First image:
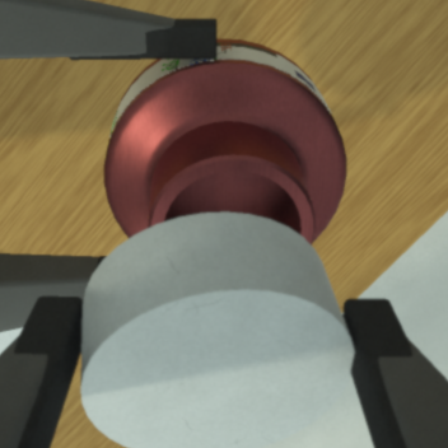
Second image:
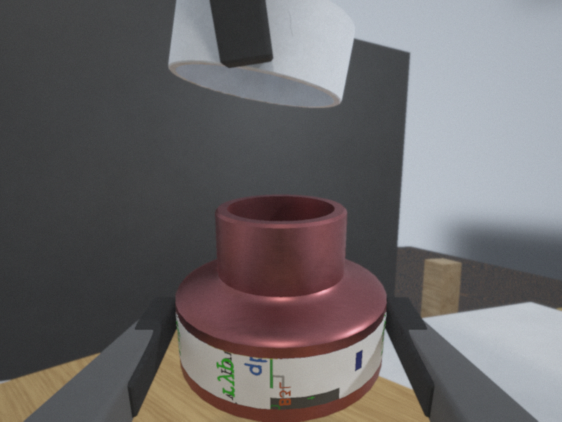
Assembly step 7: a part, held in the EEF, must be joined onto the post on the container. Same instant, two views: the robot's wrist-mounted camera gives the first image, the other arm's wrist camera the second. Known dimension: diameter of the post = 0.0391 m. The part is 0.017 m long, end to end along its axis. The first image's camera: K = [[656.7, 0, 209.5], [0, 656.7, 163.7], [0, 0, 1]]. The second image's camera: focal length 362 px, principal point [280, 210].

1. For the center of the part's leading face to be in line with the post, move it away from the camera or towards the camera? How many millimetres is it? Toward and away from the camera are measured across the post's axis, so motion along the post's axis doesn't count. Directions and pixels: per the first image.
Away, 6.8 mm

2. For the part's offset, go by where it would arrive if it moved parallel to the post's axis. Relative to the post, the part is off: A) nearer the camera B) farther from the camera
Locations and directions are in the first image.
A

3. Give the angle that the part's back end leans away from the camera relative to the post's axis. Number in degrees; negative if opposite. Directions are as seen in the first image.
10

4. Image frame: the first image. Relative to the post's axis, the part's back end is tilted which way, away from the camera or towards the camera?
Away

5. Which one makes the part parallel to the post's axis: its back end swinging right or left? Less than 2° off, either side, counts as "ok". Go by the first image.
Left

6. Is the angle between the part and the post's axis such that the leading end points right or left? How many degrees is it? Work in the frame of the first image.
Left, 5°
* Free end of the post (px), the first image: [232, 232]
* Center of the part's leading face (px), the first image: [206, 303]
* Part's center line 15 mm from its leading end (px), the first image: [218, 373]
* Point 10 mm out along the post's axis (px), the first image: [235, 257]
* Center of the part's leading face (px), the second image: [256, 88]
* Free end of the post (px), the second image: [281, 206]
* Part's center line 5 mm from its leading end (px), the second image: [259, 68]
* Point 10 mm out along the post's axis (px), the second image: [281, 173]
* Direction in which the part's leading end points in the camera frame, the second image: [-0.18, 0.97, 0.15]
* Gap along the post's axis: 33.1 mm
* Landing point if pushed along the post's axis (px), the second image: [258, 212]
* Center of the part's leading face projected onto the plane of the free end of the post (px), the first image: [202, 209]

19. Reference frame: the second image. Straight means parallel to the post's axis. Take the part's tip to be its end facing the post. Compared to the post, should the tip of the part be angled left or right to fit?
Right.
